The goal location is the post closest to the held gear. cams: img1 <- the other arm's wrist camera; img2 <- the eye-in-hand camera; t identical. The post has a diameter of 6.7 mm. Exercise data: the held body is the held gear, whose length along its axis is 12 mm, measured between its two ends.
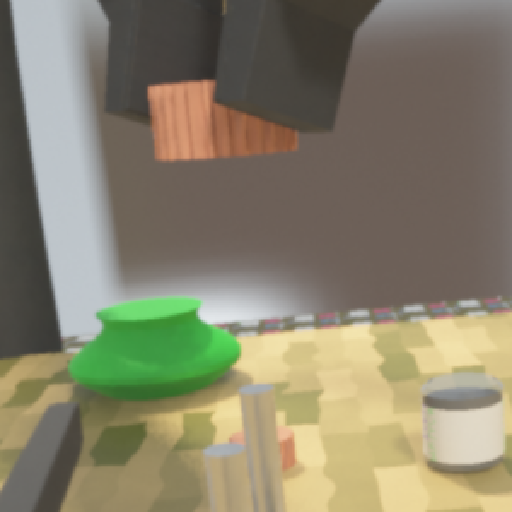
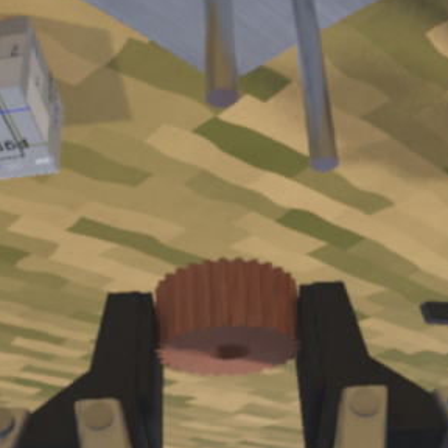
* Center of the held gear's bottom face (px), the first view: x=227, y=154
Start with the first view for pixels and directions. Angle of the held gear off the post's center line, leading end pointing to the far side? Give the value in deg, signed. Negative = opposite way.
0
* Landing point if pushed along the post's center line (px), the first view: x=253, y=387
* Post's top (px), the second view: x=222, y=98
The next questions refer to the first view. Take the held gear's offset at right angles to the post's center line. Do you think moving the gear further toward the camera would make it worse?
No
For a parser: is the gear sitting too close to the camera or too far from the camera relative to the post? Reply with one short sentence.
It is too far from the camera.
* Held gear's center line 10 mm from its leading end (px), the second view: x=228, y=342
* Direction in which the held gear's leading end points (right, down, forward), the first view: [0.07, 0.94, 0.34]
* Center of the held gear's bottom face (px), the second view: x=225, y=290
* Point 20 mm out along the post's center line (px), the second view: x=226, y=180
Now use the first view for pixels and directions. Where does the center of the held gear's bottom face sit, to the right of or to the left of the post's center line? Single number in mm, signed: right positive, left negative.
-0.5
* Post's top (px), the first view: x=255, y=388
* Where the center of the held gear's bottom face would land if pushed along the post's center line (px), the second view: x=217, y=98
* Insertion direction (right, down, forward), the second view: [-0.04, -0.95, 0.30]
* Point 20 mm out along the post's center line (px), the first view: x=244, y=283
